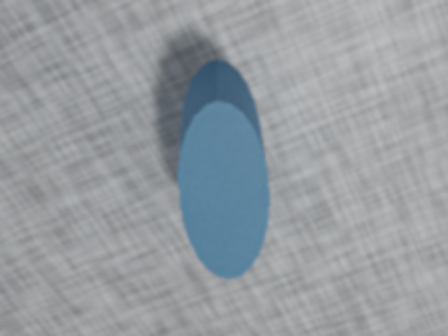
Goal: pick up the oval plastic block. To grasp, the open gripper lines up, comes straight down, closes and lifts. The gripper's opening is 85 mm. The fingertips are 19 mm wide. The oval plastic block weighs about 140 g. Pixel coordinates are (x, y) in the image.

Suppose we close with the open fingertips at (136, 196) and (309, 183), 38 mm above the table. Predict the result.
It's held firmly, and lifts cleanly.
